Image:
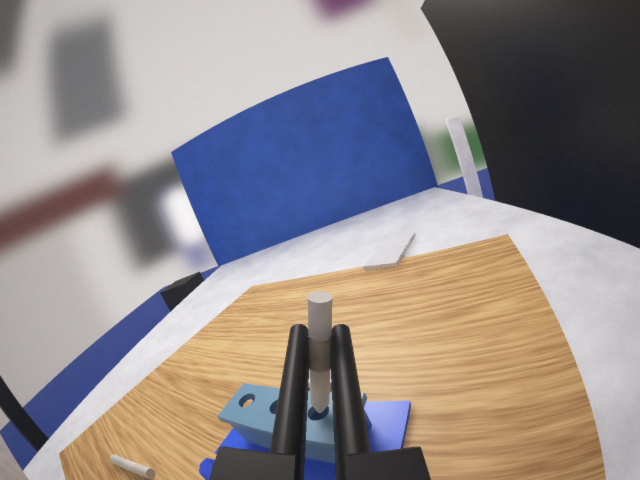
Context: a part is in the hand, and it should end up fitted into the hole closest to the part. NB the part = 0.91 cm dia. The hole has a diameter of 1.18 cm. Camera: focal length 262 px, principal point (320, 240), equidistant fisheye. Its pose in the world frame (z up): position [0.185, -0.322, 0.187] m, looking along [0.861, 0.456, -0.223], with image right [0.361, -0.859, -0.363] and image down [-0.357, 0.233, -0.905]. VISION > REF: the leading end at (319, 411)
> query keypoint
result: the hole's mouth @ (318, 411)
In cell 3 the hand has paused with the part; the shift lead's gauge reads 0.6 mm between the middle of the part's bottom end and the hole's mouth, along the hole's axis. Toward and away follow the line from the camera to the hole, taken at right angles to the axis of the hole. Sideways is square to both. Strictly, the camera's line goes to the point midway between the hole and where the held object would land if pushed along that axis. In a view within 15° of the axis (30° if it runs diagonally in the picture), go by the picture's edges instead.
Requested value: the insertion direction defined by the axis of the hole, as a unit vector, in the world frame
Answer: [0.00, 0.00, -1.00]
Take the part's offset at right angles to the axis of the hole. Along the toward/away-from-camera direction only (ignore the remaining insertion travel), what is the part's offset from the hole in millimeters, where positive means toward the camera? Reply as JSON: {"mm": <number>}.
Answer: {"mm": 1}
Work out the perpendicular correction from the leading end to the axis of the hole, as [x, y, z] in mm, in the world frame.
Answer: [0.2, 1.4, 0.0]
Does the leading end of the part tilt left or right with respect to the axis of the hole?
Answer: left
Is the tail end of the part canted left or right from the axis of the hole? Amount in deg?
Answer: right, 19°
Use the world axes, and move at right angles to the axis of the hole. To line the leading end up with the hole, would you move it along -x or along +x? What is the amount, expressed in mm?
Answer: 0 mm
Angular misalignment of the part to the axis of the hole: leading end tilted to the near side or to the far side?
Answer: far side
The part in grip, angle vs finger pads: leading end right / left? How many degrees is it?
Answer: 0°
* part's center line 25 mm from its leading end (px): (319, 378)
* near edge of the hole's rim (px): (322, 418)
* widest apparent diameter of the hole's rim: 23 px
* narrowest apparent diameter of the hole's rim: 16 px
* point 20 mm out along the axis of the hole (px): (302, 387)
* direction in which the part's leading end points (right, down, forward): [0.00, 0.97, 0.26]
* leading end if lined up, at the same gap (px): (317, 411)
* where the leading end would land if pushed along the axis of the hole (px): (320, 412)
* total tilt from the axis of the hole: 21°
